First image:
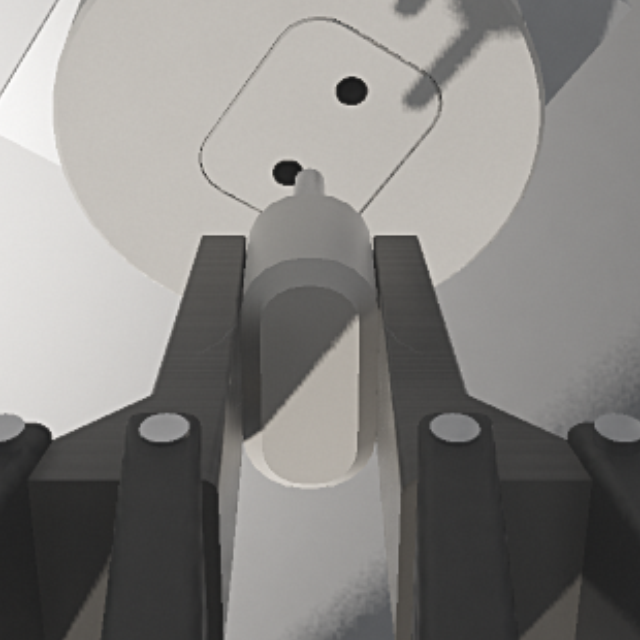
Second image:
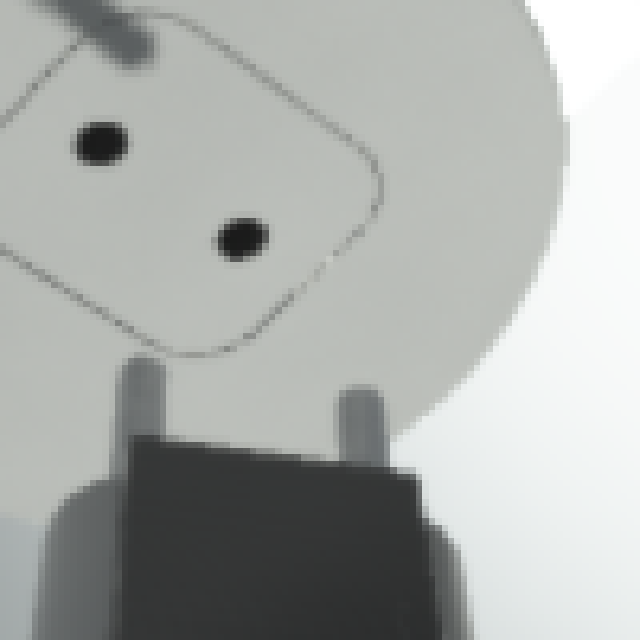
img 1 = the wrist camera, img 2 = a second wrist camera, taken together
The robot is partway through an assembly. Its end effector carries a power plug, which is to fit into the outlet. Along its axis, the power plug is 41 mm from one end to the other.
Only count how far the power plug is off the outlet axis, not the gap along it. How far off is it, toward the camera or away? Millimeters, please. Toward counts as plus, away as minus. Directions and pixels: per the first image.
-3.6 mm

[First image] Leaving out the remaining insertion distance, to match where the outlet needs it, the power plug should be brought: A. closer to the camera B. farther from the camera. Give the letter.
A

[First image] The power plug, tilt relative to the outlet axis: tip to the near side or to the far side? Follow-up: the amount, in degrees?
10° to the far side

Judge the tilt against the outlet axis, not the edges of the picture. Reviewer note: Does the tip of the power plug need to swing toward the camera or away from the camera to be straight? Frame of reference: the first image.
The tip needs to swing 10° toward the camera.

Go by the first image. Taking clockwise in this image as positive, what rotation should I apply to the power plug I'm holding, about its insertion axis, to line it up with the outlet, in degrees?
+34°

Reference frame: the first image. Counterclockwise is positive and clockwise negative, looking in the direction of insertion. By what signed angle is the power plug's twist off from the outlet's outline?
+34°

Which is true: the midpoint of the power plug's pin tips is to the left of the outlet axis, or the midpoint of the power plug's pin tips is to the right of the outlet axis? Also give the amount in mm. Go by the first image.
1.9 mm left

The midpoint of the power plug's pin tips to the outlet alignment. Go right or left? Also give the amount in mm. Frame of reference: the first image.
1.9 mm right
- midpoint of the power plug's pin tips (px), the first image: (309, 238)
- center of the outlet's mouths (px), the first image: (319, 132)
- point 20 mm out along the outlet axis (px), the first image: (321, 199)
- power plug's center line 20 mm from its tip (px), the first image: (309, 302)
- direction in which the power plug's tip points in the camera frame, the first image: [0.00, -0.38, 0.93]
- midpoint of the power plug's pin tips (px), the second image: (252, 387)
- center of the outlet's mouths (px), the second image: (173, 192)
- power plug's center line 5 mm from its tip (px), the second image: (252, 428)
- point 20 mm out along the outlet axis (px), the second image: (205, 329)
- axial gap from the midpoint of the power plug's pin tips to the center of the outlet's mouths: 25.3 mm
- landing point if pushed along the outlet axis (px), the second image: (206, 209)
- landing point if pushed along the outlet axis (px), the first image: (308, 151)
